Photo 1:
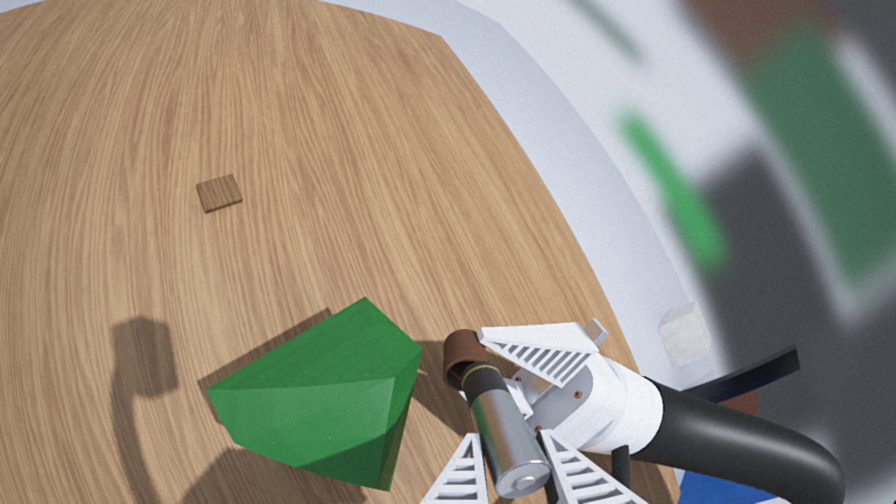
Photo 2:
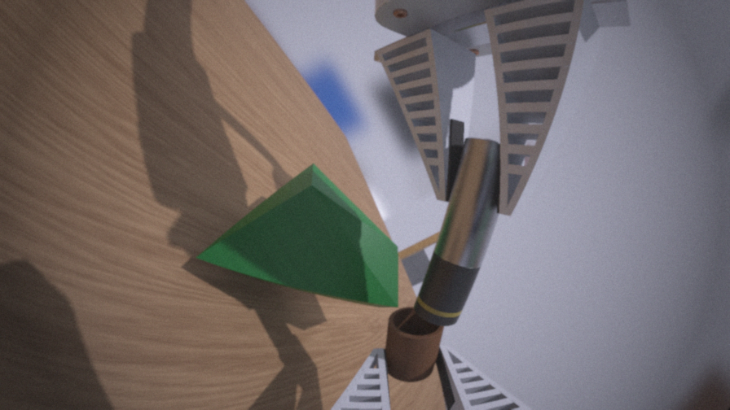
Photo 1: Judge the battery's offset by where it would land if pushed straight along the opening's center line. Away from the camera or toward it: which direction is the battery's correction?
Away from the camera.
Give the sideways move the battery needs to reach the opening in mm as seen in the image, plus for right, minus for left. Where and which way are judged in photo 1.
-6 mm
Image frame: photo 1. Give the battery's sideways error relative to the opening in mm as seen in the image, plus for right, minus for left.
+6 mm
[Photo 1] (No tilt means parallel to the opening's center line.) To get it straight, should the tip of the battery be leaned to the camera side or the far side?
Lean it 8° to the camera side.
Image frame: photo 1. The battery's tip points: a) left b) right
a
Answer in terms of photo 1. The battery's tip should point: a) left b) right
b
